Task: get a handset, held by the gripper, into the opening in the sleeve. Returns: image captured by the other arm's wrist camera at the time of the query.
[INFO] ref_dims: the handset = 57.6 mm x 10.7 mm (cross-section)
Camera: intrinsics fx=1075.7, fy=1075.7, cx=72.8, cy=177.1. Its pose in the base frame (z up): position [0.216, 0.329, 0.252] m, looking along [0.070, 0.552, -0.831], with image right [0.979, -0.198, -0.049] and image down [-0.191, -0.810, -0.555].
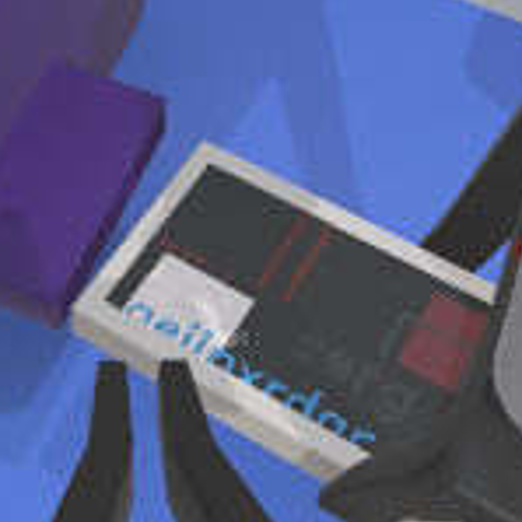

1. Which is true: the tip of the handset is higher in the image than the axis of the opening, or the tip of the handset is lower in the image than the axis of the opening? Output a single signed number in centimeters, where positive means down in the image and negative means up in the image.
+0.27
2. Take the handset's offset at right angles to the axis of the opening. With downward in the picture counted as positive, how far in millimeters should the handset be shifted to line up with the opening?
-2.7 mm
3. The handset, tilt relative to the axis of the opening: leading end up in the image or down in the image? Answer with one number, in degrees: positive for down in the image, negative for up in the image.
-7
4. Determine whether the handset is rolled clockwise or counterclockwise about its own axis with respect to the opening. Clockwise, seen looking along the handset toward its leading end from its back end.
Clockwise
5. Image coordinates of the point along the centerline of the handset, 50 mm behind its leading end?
(332, 336)
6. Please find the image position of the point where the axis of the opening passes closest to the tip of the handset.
(141, 220)
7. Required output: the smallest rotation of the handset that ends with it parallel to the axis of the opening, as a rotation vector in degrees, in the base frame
[0, 0, 8]
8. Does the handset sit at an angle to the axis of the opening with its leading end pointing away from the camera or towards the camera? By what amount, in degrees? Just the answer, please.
Away, 4°
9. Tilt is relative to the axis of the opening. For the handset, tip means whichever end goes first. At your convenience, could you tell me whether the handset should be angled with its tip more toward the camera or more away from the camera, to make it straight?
Toward
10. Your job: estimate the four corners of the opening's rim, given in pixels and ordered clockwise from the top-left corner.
(165, 102), (164, 132), (62, 325), (59, 300)
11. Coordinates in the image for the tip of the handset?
(139, 231)
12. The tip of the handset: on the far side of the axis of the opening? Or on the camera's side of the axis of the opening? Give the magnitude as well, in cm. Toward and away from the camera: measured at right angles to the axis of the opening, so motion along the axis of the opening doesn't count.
Hard to tell from this view: somewhere between 0.30 cm to the camera's side and 1.30 cm to the far side. I'd look again from closer, or from another side.
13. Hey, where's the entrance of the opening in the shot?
(115, 210)
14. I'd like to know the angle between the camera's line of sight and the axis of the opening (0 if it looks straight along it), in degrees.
77°
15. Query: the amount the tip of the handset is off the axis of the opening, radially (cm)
0.33 cm
